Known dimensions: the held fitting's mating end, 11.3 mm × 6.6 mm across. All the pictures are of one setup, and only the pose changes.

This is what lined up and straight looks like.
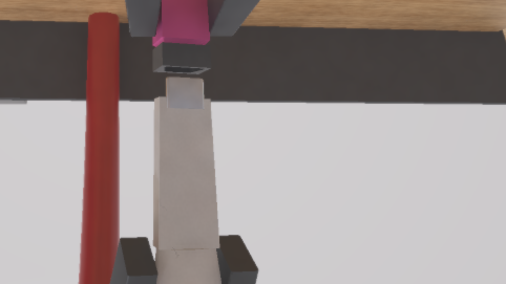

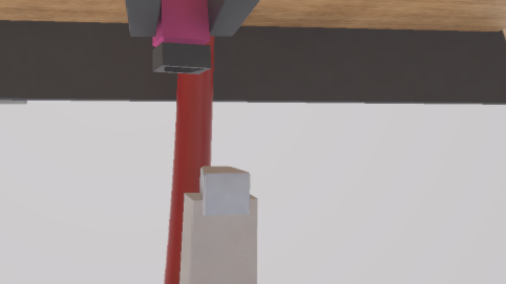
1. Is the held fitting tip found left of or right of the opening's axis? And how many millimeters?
Right, 9.2 mm

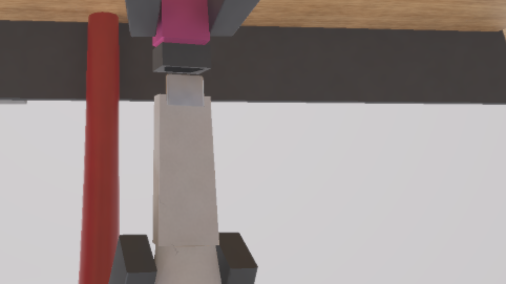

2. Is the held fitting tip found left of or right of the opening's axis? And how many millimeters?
0.0 mm

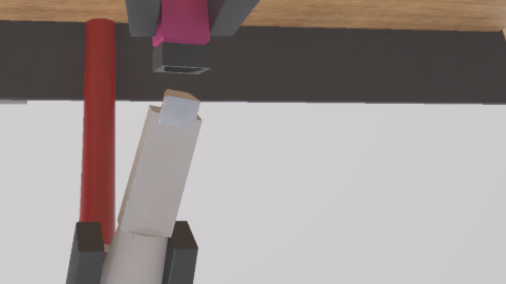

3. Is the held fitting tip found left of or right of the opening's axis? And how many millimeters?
Left, 0.4 mm

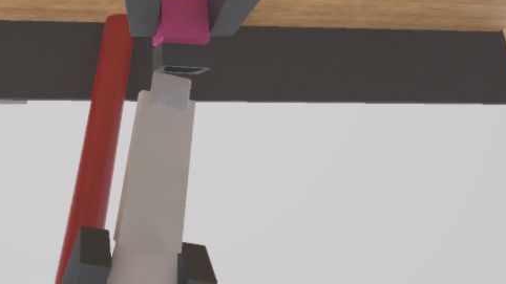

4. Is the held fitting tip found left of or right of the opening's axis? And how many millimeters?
Left, 3.5 mm
